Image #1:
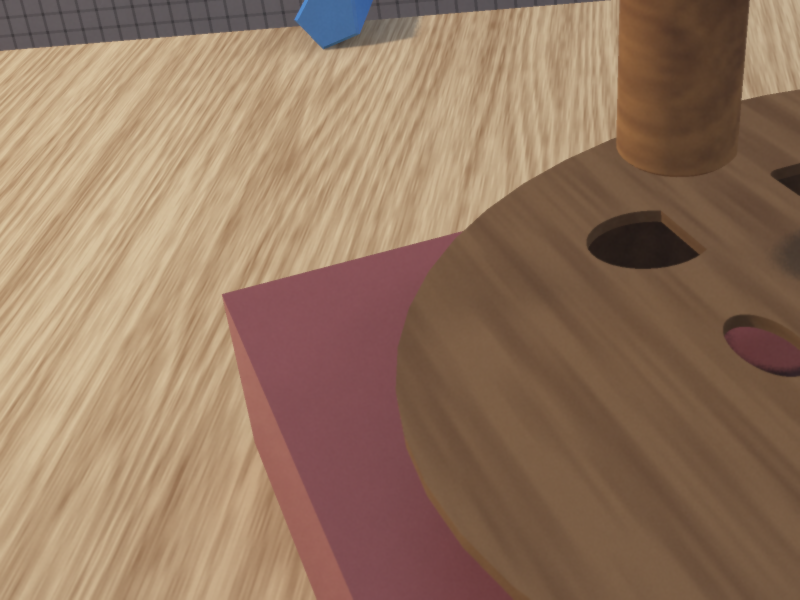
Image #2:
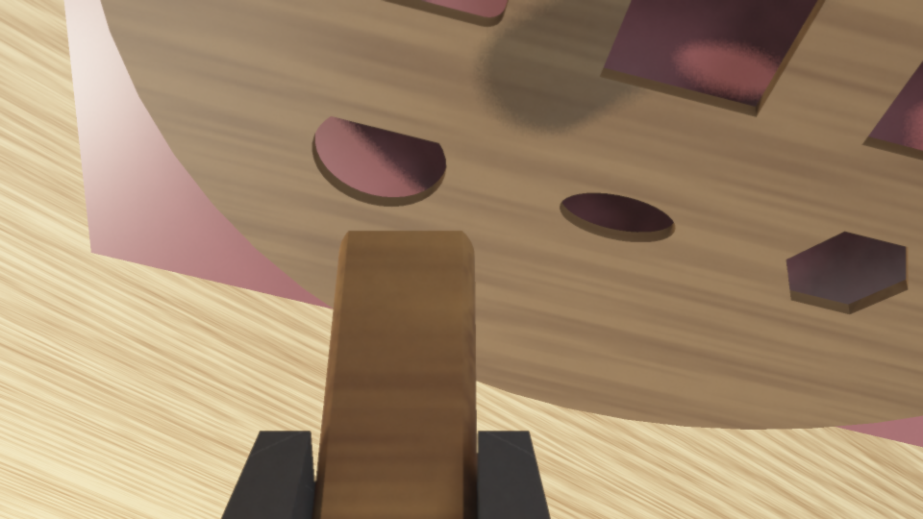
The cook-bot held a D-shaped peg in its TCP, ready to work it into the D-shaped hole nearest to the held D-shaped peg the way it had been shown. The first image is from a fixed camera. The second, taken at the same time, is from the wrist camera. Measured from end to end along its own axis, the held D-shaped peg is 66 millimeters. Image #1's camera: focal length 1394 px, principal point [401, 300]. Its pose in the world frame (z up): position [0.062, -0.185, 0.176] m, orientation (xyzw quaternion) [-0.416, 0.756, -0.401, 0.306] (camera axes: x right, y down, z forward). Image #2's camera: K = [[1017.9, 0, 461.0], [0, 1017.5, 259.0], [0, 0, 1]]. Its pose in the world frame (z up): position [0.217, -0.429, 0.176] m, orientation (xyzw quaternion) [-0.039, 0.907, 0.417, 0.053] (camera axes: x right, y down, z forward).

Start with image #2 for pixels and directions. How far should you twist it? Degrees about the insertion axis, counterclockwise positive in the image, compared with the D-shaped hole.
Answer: -12
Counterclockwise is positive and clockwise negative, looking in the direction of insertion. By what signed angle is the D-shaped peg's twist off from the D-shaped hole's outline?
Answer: +12°
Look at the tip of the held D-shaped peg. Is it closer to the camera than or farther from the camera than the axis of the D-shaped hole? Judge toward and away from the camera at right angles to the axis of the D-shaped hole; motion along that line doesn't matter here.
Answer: Closer
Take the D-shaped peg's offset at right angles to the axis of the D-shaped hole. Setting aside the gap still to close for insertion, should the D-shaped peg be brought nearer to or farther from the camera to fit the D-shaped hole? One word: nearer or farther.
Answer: farther
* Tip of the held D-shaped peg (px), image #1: [677, 148]
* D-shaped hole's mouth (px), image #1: [648, 238]
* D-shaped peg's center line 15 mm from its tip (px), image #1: [681, 66]
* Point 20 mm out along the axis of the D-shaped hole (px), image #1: [643, 134]
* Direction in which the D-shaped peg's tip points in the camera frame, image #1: [0.07, 0.80, 0.59]
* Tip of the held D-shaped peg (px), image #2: [407, 252]
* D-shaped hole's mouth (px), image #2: [379, 159]
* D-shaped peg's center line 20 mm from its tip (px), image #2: [402, 364]
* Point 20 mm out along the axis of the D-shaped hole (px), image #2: [354, 251]
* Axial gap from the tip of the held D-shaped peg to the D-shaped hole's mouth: 19.8 mm
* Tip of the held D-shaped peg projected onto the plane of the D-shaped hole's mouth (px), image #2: [427, 160]
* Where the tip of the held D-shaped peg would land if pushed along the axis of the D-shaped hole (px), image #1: [680, 253]
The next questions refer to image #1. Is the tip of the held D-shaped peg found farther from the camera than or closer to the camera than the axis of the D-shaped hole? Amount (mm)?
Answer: 5.9 mm closer
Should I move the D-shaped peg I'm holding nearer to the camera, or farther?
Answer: I should move it farther.
